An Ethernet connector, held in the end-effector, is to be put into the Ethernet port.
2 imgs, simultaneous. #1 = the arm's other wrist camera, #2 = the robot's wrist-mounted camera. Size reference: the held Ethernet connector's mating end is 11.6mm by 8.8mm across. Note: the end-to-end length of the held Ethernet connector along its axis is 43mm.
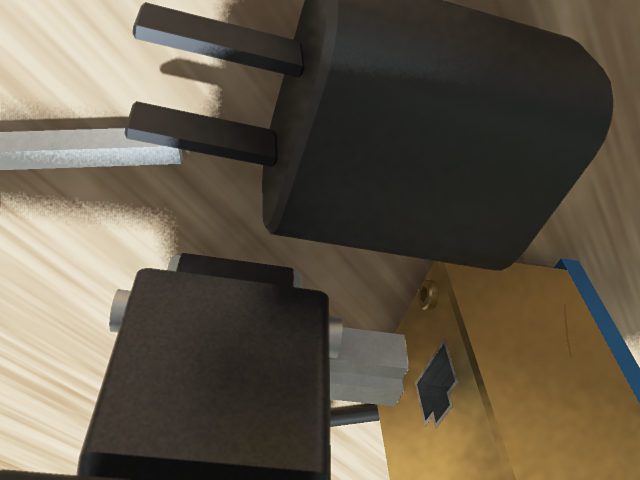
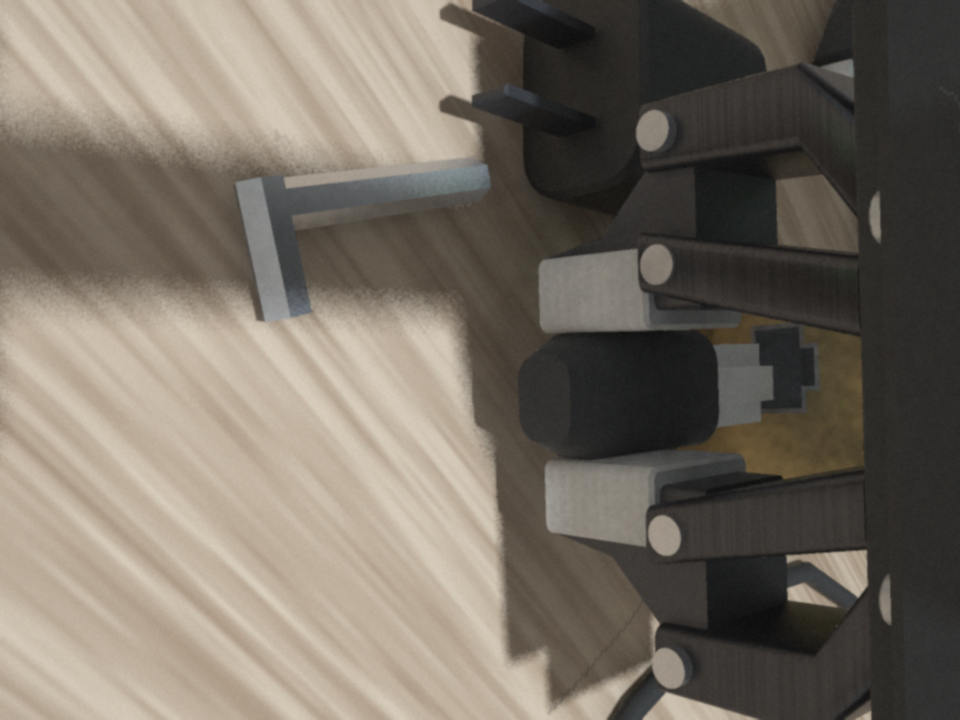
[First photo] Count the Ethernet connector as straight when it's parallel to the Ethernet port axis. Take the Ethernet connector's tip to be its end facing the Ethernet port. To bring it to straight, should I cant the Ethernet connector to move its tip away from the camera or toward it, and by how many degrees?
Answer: Tip away from the camera, 5°
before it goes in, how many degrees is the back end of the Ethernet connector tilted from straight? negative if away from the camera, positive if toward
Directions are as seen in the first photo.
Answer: -5°
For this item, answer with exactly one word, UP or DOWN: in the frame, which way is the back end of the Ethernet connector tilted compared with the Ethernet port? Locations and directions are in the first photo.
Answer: UP
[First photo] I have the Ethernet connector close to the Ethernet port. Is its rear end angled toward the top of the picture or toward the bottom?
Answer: Top
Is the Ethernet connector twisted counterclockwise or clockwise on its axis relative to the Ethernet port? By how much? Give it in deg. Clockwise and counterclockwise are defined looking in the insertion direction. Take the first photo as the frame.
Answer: clockwise, 3°
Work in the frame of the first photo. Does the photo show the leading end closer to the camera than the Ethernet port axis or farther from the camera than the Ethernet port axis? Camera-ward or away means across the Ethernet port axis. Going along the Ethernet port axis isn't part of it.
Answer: farther
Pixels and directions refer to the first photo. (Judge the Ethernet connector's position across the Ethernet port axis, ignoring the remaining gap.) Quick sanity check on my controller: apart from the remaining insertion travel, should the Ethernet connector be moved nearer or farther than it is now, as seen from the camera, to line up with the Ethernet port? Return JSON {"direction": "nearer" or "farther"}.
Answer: {"direction": "nearer"}
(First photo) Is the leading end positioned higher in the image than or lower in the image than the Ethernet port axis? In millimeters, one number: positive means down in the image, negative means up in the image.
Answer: -1.5
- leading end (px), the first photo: [397, 370]
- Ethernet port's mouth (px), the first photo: [434, 382]
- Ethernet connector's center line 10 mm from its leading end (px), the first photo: [340, 363]
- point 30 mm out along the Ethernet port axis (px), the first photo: [258, 368]
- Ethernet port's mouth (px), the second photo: [778, 368]
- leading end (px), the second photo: [741, 382]
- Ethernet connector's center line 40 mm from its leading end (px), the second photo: [560, 397]
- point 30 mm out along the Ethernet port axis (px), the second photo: [670, 363]
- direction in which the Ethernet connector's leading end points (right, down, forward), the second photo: [0.74, -0.03, 0.67]
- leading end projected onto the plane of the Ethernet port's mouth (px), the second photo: [759, 382]
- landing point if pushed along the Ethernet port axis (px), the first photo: [426, 372]
